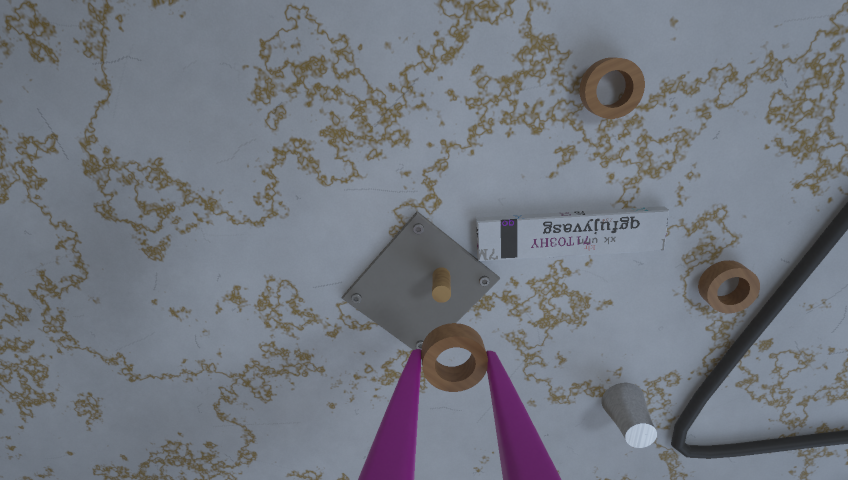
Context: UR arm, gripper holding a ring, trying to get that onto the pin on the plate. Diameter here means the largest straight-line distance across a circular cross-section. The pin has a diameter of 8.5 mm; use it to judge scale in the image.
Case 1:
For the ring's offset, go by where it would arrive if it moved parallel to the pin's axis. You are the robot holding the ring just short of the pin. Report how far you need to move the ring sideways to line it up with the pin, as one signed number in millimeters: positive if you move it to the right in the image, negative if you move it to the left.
-4.0 mm
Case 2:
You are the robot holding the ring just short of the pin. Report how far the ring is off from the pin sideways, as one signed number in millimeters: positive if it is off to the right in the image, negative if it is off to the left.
+4.0 mm
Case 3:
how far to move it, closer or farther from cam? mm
closer, 2.8 mm
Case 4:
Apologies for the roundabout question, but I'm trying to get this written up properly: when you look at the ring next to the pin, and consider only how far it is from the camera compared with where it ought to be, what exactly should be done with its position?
Move it closer to the camera
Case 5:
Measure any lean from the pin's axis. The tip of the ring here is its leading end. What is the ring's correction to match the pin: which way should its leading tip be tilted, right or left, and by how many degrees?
Right, 5 degrees
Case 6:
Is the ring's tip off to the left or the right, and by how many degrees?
The left, 5°
